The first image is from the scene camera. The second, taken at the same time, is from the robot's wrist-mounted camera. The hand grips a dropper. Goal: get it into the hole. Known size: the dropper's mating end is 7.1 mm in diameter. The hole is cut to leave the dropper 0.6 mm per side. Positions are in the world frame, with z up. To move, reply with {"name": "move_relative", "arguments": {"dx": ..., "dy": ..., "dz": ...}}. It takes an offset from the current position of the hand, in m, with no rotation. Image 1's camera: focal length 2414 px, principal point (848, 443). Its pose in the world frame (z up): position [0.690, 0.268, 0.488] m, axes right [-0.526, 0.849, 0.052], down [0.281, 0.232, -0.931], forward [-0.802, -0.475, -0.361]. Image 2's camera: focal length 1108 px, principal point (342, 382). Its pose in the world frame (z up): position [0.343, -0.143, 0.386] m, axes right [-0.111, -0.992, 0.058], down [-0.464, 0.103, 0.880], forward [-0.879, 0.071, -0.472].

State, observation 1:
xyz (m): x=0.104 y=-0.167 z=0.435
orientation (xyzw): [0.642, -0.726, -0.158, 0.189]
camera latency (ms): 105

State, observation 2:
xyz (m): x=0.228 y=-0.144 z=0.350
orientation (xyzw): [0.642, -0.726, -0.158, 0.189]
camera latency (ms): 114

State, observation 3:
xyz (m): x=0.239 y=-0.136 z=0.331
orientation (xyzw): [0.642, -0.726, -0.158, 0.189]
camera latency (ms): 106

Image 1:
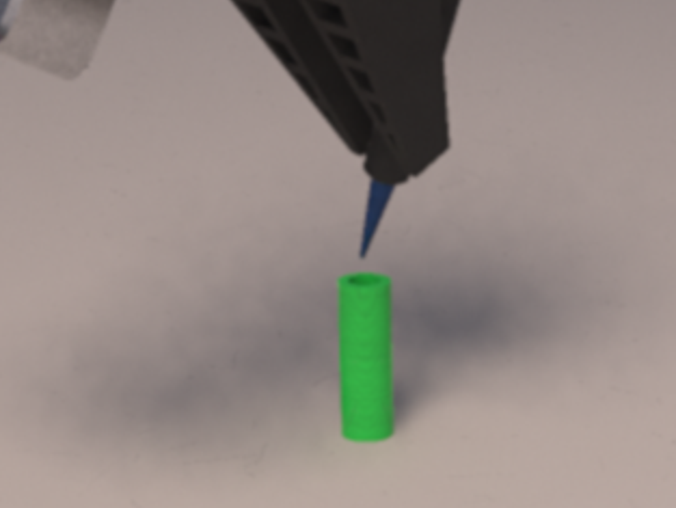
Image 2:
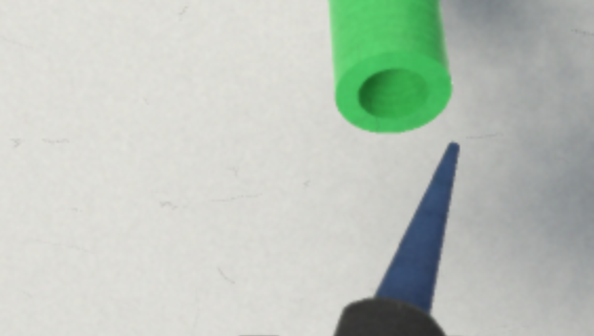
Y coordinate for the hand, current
-0.136 m
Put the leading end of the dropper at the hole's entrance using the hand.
{"name": "move_relative", "arguments": {"dx": 0.006, "dy": 0.007, "dz": -0.003}}
